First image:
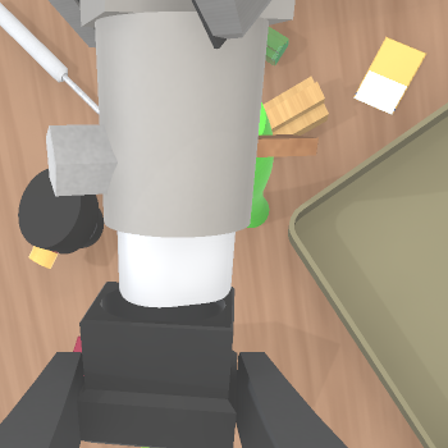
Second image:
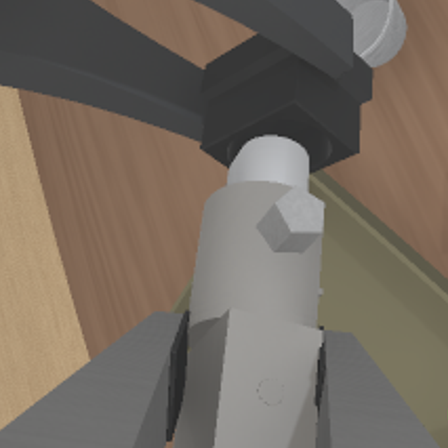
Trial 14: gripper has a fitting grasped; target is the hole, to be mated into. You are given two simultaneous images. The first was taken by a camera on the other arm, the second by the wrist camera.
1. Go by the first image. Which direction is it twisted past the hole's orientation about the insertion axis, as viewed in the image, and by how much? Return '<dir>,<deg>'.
counterclockwise,25

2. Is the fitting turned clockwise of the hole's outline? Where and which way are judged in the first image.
No.

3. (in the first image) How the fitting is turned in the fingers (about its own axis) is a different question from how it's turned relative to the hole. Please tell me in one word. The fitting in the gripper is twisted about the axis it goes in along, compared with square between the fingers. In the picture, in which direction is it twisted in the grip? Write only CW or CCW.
CW

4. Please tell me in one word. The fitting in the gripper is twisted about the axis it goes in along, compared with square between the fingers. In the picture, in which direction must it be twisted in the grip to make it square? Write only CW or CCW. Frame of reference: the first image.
CCW

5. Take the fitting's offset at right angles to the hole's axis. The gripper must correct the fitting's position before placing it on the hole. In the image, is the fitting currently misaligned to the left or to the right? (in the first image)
To the right

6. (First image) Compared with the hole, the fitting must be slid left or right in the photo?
Left

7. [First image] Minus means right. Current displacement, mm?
-2.1 mm
